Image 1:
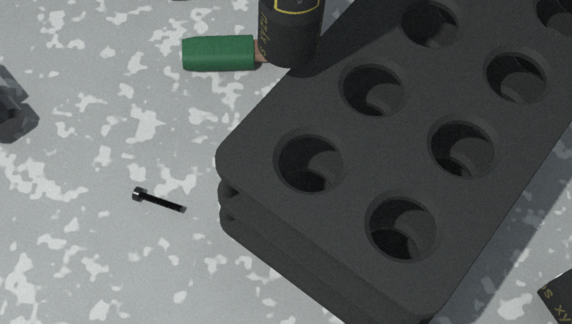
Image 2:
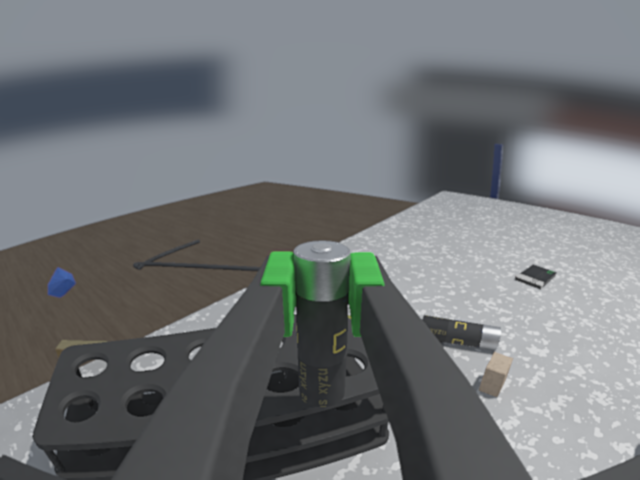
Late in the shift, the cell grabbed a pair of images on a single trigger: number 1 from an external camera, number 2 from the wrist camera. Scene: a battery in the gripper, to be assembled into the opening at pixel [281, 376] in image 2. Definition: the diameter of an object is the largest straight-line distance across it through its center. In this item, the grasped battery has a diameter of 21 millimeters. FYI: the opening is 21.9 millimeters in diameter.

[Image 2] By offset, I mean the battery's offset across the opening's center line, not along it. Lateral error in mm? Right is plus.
19.8 mm
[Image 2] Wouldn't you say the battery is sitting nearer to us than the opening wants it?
Yes
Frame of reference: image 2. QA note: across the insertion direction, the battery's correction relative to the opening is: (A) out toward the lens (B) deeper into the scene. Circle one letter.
B
